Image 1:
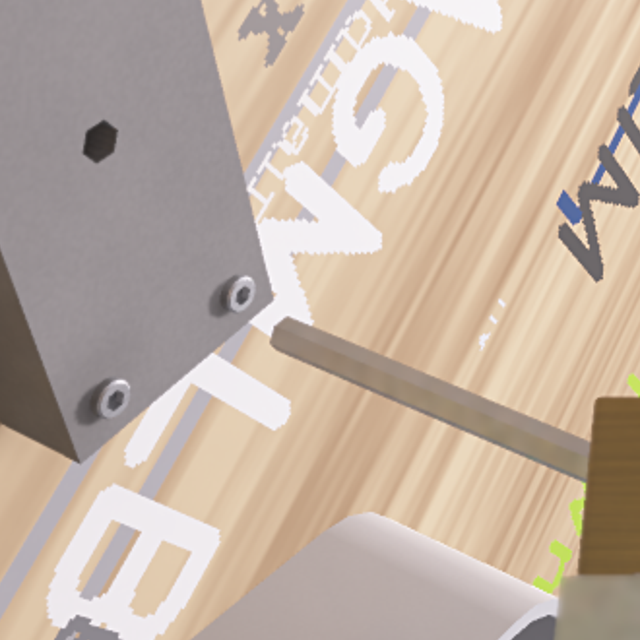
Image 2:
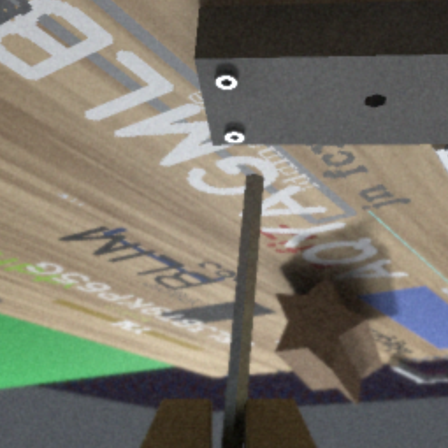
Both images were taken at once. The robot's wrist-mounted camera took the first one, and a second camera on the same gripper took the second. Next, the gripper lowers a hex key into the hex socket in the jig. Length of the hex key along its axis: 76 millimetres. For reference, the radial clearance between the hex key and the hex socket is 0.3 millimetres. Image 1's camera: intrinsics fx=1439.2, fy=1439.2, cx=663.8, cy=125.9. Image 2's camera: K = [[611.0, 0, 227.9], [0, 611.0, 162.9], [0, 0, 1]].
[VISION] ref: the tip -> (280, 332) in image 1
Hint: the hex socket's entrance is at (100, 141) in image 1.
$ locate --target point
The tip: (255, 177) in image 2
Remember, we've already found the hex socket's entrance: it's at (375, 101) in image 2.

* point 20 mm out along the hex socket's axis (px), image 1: (244, 194)
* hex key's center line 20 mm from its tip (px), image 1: (429, 395)
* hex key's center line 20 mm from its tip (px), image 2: (246, 276)
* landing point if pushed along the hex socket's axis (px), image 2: (256, 114)
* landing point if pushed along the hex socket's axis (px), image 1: (183, 292)

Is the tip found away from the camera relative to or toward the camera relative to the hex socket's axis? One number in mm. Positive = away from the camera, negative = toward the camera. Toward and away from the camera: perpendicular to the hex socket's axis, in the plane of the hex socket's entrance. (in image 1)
21

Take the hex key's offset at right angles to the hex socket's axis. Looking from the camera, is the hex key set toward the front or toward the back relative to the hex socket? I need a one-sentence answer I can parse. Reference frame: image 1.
It is set toward the back.

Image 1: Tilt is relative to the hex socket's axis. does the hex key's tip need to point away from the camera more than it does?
yes

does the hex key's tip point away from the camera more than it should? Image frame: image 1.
no
